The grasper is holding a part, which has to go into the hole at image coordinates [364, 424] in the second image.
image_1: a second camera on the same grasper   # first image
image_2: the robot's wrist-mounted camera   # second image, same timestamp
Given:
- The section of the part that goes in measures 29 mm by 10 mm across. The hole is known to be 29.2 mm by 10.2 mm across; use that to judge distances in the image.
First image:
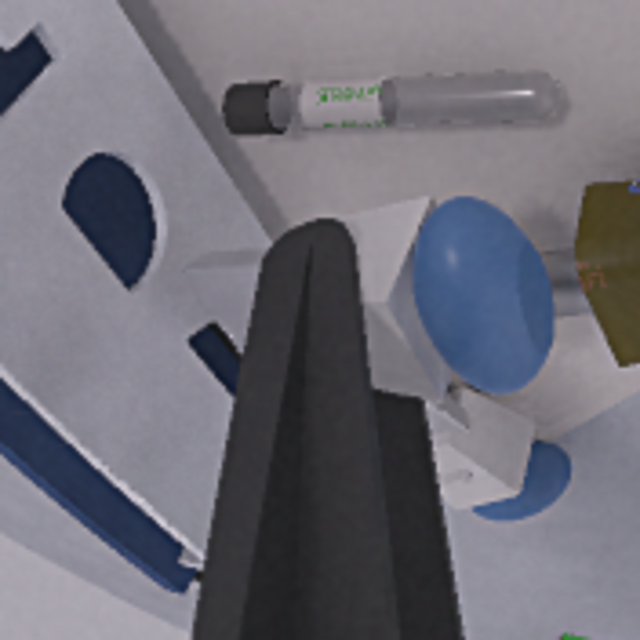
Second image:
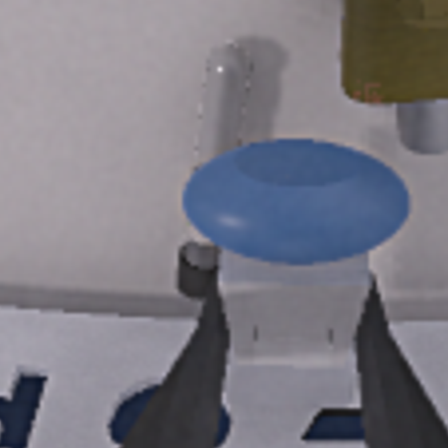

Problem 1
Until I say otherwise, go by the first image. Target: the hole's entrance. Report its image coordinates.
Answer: [228, 364]

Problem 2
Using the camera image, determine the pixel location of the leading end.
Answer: [223, 299]

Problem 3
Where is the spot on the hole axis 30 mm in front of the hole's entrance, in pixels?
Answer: [338, 365]

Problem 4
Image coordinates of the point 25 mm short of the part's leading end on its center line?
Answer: [319, 300]

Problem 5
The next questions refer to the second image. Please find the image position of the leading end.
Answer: [288, 390]

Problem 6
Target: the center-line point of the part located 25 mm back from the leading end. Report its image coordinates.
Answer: [291, 322]

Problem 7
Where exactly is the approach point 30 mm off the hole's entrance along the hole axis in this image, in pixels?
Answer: [373, 341]

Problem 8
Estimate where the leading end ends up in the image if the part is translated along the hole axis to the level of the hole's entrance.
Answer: [288, 411]

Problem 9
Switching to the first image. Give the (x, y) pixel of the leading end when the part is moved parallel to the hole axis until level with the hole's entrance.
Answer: [195, 300]

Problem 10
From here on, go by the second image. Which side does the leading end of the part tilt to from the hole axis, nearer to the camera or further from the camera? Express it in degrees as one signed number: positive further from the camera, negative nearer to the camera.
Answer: +3

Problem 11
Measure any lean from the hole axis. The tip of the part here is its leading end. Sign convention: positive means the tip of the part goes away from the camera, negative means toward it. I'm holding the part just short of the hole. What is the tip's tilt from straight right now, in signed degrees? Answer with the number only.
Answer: 3

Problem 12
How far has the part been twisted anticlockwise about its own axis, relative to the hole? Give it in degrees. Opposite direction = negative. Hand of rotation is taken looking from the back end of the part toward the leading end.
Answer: 0

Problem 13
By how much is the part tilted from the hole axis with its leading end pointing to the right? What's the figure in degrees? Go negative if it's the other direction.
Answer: -1

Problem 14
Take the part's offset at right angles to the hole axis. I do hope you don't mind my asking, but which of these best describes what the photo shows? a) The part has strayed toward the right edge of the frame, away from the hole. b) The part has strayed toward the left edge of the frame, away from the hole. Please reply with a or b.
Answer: b

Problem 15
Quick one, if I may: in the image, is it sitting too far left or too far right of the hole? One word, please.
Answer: left

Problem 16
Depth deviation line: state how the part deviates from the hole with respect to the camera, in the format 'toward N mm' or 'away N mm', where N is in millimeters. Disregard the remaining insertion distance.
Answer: away 3 mm

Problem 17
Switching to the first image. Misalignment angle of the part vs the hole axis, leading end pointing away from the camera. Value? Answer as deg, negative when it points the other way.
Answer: +1

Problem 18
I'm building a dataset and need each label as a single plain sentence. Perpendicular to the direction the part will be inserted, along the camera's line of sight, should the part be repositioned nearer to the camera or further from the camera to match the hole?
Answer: It should be repositioned further from the camera.
